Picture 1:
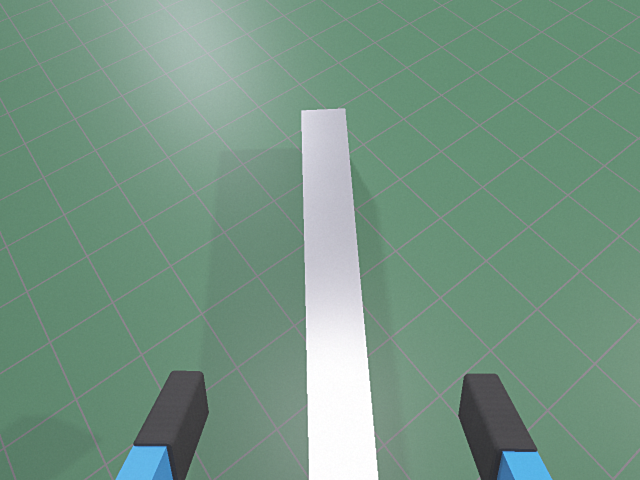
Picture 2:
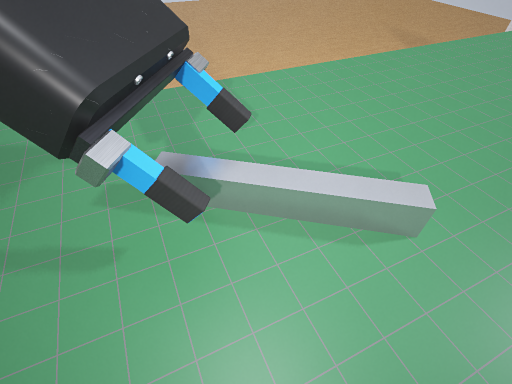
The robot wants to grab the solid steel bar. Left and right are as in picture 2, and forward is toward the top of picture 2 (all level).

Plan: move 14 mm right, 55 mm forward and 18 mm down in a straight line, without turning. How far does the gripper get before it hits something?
About 28 mm
